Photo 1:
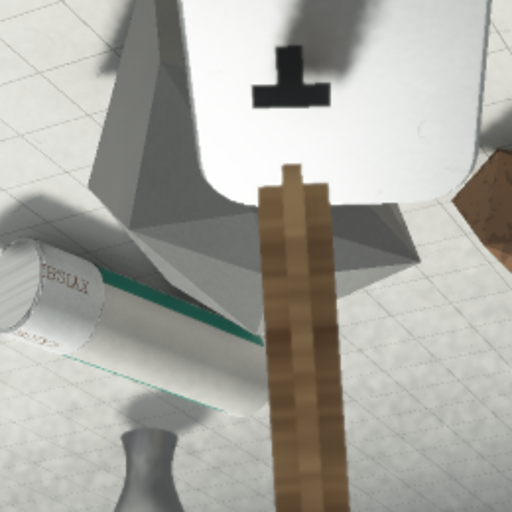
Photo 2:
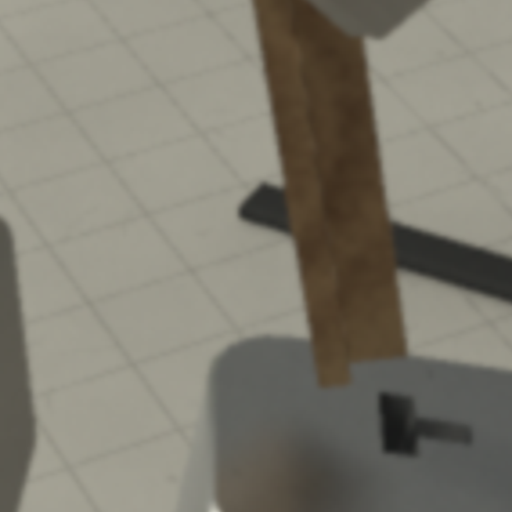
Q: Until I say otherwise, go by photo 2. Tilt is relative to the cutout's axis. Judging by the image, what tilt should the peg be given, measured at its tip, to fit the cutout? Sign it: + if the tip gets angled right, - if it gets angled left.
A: -19°
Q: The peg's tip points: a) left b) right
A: b
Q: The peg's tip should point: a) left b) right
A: a
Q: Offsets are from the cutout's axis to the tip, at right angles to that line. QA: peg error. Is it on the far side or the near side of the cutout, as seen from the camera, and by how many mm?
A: Near side, 1.6 mm
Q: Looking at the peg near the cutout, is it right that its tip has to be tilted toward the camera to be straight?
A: Yes
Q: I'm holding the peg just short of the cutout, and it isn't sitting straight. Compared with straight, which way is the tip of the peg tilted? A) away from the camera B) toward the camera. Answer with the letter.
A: A
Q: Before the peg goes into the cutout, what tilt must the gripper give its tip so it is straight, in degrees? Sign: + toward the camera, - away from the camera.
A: +7°
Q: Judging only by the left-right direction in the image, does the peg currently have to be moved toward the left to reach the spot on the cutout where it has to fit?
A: No
